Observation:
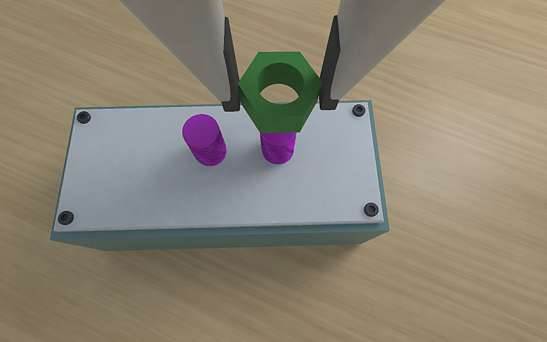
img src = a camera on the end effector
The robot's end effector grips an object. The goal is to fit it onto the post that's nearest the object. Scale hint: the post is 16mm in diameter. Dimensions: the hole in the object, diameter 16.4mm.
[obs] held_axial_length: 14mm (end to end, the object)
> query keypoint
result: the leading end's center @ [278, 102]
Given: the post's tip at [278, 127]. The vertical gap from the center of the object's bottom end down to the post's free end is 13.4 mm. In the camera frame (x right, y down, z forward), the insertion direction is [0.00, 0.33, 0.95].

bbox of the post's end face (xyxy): [261, 112, 295, 143]
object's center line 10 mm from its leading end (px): [280, 88]
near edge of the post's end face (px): [277, 143]
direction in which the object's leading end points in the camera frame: [-0.03, 0.30, 0.95]
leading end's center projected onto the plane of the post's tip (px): [278, 119]
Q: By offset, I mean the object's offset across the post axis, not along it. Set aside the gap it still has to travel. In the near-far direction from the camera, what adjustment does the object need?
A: Move it nearer the camera.
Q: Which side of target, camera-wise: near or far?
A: Far.
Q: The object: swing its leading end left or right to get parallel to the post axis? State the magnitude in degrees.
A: right, 1.7°
